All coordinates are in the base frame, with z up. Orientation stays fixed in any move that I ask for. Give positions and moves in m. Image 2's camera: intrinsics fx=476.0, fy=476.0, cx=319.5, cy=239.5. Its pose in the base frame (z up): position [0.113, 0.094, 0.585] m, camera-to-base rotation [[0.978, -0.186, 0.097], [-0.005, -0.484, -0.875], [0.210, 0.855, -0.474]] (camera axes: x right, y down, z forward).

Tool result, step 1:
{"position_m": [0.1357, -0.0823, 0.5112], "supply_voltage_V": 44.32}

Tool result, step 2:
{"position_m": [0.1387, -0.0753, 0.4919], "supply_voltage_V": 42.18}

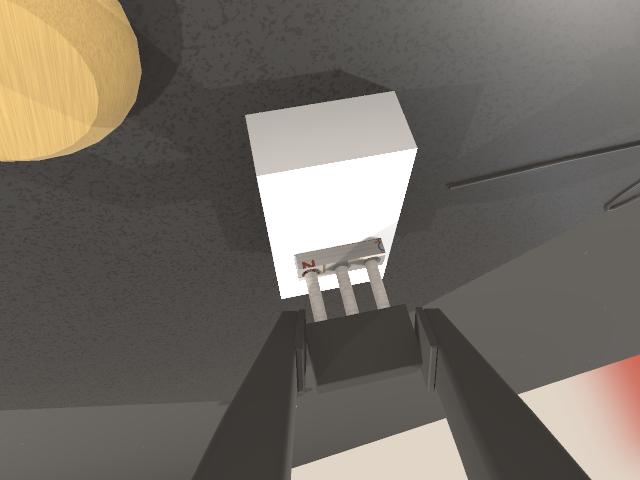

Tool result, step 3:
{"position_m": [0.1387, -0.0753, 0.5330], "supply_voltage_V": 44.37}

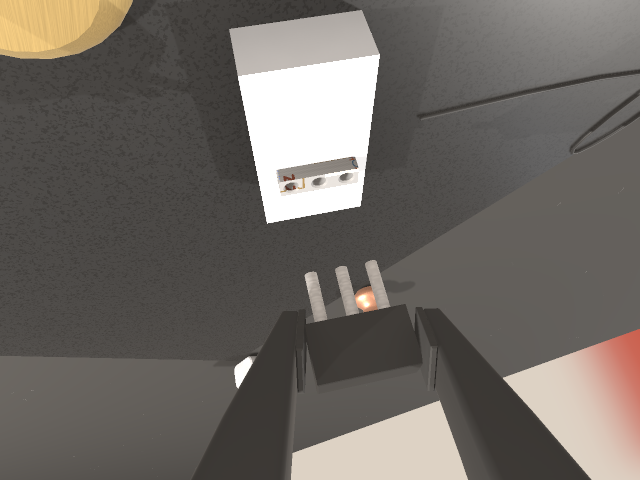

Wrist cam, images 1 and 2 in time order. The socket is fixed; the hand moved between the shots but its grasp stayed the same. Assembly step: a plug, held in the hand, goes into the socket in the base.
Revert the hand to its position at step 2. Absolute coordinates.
[0.1387, -0.0753, 0.4919]
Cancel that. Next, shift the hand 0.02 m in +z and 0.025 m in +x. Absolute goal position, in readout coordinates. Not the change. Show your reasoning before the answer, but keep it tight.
Now at [0.1387, -0.0753, 0.5330]
Move by [0.0250, 0.0000, 0.0200]
x: 0.1387 + 0.0250 = 0.1637
y: -0.0753 + 0.0000 = -0.0753
z: 0.5330 + 0.0200 = 0.5530
Answer: [0.1637, -0.0753, 0.5530]
